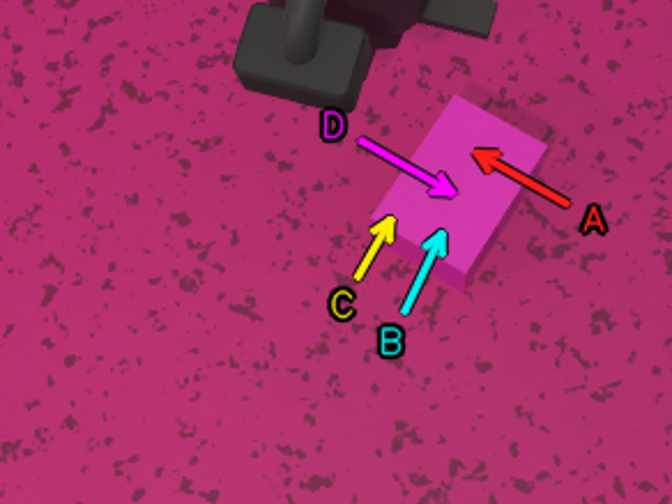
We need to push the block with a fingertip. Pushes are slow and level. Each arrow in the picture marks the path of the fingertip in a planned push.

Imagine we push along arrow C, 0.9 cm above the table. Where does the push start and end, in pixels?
From (357, 277) to (390, 219)

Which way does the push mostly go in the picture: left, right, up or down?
up

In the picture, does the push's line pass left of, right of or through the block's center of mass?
Left of it

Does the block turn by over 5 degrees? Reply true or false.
true
